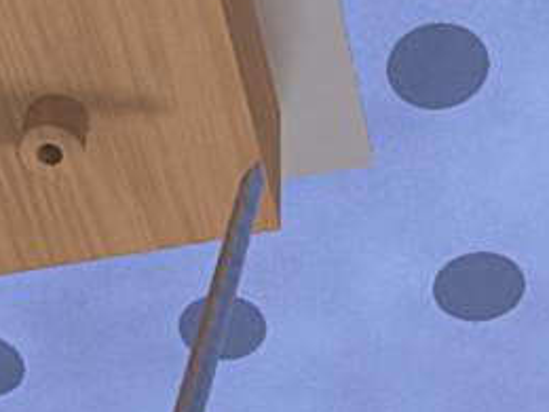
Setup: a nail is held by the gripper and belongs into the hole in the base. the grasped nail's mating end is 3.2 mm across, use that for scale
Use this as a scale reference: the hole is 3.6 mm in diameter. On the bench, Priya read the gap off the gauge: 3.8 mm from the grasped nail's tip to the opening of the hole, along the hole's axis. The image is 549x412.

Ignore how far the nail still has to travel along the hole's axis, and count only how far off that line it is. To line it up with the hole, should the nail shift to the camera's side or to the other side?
the other side
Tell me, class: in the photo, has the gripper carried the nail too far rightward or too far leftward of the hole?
It has carried it too far rightward.
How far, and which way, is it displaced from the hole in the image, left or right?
27.9 mm right
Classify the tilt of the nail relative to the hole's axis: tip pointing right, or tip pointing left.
right
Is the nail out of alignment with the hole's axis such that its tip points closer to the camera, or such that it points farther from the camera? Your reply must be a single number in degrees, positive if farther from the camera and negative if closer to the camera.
1.0
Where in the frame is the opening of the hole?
(49, 154)
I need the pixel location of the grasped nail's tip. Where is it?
(258, 162)
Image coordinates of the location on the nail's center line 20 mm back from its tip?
(233, 252)
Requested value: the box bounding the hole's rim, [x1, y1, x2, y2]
[36, 143, 62, 165]
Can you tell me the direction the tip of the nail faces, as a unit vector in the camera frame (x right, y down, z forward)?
[0.19, -0.54, 0.82]
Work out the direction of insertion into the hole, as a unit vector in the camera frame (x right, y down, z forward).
[0.05, -0.57, 0.82]
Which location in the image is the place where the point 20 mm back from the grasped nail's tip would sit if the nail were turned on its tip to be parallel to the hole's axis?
(256, 258)
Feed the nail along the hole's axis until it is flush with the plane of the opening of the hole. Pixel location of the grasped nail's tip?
(258, 145)
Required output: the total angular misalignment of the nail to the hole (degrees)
8.2
